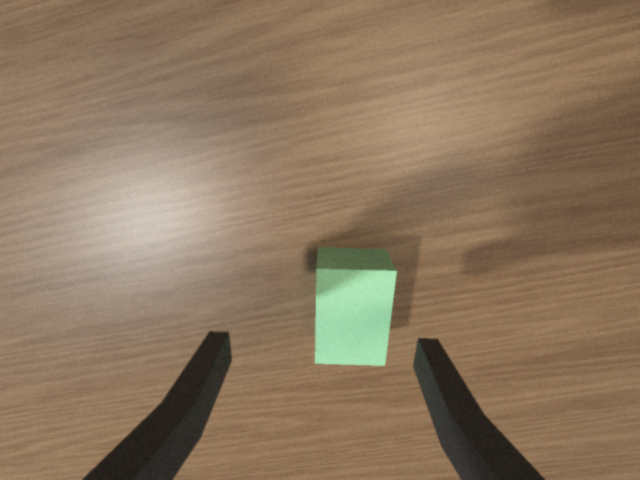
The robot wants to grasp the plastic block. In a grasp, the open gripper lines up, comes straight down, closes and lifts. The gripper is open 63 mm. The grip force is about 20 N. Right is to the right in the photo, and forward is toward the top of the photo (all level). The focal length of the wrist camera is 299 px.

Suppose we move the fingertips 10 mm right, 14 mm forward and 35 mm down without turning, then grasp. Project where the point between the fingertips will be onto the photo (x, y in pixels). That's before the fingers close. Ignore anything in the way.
(346, 267)

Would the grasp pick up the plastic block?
Yes

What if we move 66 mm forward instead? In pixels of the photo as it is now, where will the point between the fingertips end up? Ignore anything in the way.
(323, 148)

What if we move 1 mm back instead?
(322, 351)
